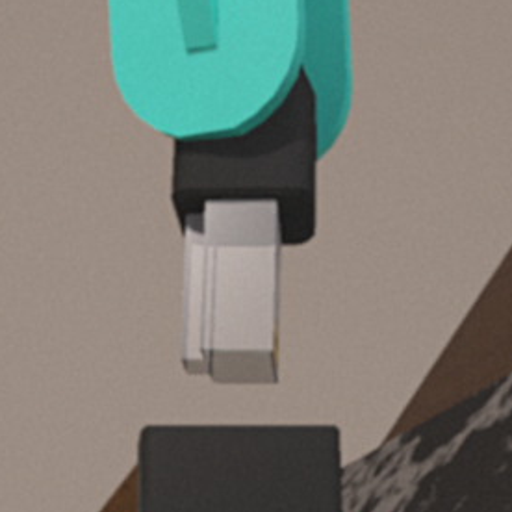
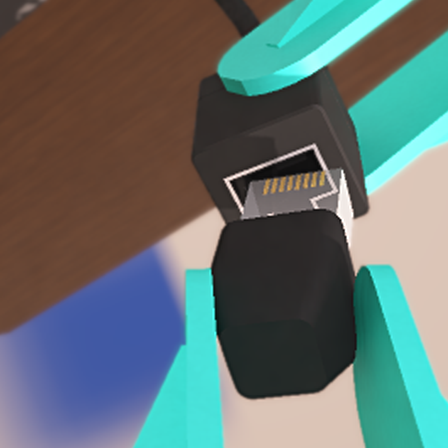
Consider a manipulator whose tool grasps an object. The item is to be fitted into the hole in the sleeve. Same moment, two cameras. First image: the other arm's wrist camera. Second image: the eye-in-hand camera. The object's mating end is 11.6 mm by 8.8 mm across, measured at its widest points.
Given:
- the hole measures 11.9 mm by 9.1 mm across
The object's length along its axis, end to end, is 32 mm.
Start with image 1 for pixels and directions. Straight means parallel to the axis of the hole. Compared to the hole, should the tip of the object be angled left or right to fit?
Right.

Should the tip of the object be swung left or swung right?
It should be swung right.

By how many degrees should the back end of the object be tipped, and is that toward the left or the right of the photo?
2.8°, toward the left.

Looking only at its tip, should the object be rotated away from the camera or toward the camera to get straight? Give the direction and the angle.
Away from the camera, 6.6°

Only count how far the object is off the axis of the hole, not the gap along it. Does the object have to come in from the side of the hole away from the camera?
No

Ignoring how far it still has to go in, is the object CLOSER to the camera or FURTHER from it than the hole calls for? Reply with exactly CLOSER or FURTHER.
CLOSER

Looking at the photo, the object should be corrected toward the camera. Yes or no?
No

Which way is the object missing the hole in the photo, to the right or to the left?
It's missing it to the right.

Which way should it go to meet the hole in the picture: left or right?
Left

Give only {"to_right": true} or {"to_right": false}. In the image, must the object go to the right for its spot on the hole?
{"to_right": false}
